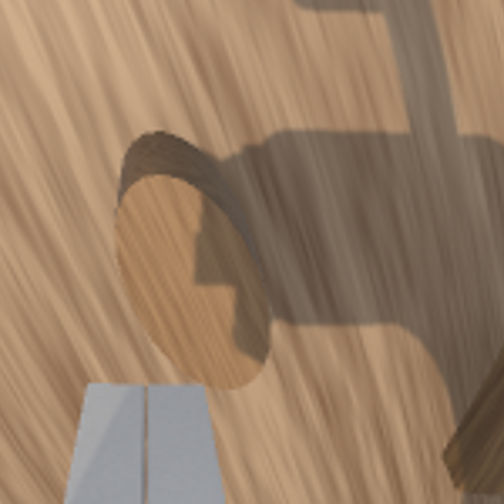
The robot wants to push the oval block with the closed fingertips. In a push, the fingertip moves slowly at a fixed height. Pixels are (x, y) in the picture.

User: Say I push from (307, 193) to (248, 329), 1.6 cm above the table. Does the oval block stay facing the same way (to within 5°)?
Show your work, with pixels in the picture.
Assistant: In the picture, it goes mostly down.
The center of mass is at (193, 261).
The push's line passes right of the center of mass.
Pushing down, right of the center of mass, turns it clockwise.
Answer: No
